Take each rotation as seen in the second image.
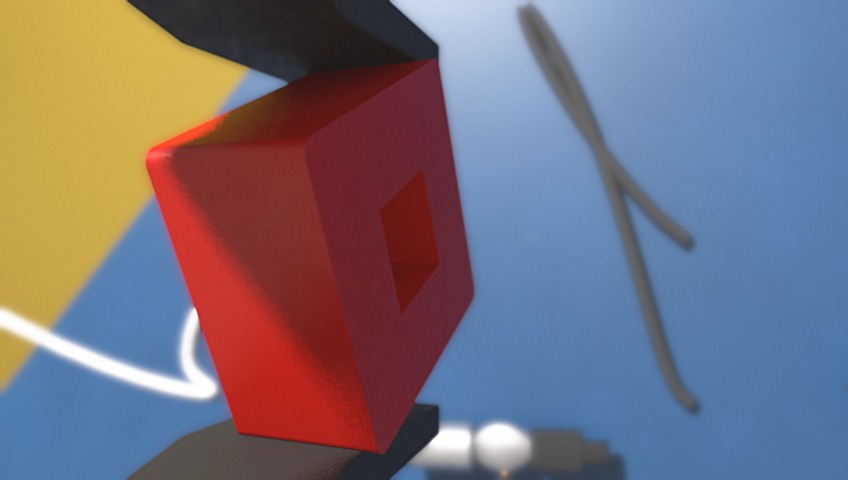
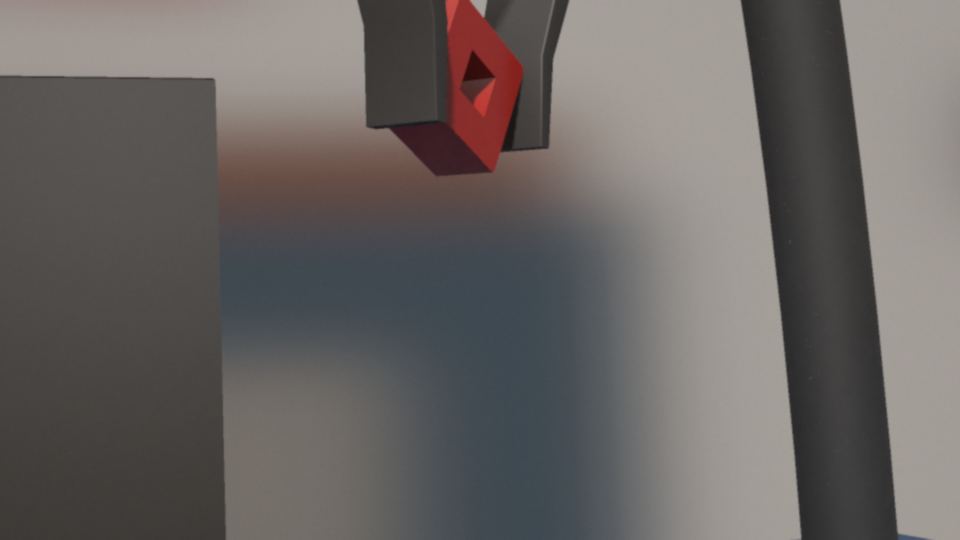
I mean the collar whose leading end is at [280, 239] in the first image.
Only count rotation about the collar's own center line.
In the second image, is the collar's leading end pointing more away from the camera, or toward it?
Toward
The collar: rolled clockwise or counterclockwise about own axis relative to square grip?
Clockwise
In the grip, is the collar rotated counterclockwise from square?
No
